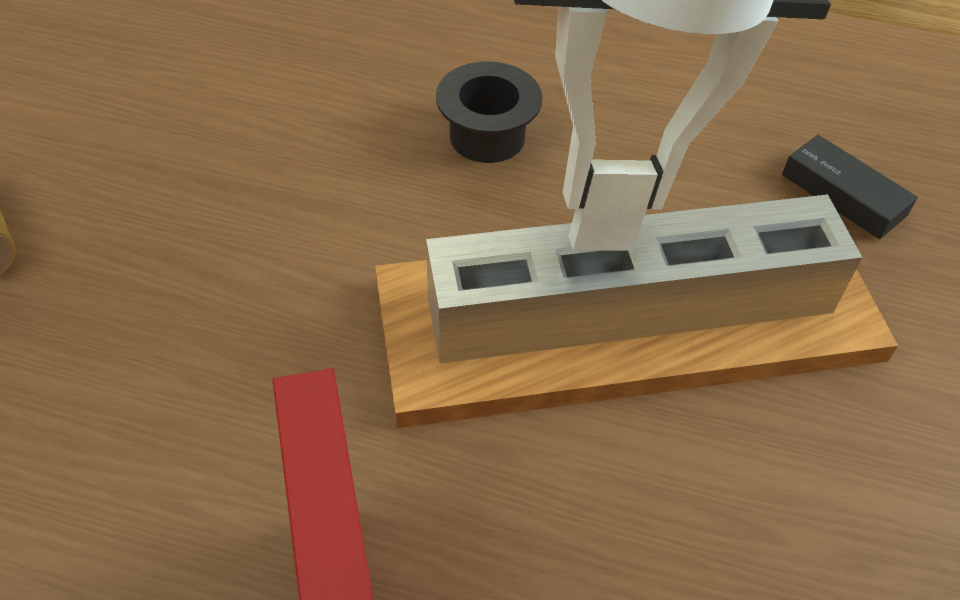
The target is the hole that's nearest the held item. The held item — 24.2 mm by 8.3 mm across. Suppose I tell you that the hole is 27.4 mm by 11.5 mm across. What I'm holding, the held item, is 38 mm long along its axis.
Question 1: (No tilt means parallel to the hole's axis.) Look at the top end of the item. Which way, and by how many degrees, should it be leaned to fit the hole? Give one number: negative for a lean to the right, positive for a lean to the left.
+4°

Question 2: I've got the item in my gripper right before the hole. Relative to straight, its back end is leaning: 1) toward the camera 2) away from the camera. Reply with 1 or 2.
2
